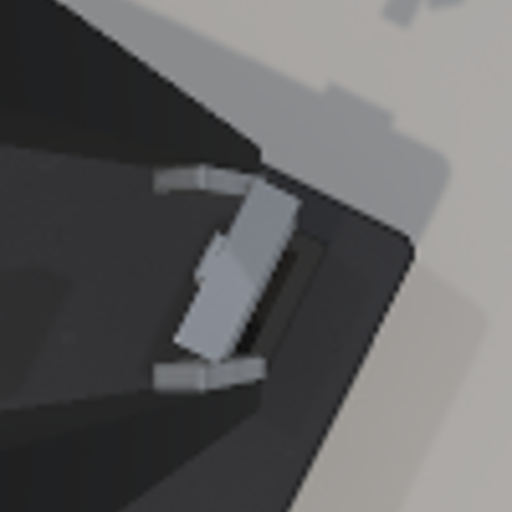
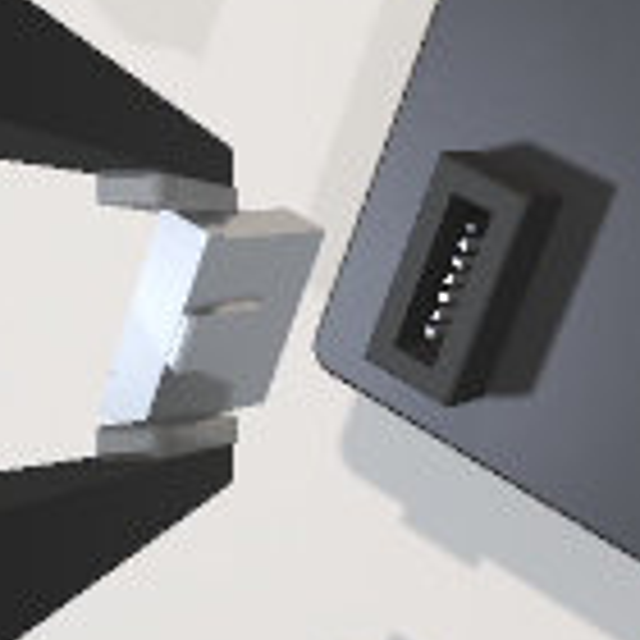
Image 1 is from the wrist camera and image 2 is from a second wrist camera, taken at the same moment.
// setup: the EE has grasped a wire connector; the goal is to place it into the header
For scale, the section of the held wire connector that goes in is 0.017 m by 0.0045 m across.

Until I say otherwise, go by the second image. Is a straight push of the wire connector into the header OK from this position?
Yes. It's lined up and straight, so guide it straight in.
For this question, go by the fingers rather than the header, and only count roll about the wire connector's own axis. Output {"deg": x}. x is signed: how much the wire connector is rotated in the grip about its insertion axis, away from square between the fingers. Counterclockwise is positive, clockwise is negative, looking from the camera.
{"deg": -27}
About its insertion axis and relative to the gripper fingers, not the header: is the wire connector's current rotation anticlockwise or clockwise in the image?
clockwise
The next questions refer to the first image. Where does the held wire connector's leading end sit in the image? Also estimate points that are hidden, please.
(243, 285)
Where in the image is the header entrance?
(252, 304)
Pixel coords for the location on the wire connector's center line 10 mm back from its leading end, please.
(239, 277)
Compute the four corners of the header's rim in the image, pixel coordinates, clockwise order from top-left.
(264, 236), (299, 254), (240, 372), (205, 354)
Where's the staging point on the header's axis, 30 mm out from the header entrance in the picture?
(244, 285)
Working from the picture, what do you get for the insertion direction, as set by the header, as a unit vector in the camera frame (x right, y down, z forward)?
[-0.06, 0.09, 0.99]
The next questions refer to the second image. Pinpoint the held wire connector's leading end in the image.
(277, 306)
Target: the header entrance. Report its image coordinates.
(442, 281)
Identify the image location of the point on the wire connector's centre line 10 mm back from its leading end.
(207, 316)
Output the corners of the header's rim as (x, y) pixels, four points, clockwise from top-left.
(452, 191), (493, 213), (432, 369), (393, 346)
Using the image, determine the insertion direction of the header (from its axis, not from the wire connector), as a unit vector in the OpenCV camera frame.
[0.54, -0.09, 0.84]
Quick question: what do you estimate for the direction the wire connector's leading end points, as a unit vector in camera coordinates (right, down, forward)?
[0.54, -0.09, 0.84]
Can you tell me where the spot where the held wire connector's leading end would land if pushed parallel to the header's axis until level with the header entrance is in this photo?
(444, 282)
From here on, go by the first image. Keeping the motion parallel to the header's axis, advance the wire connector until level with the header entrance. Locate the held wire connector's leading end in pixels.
(250, 303)
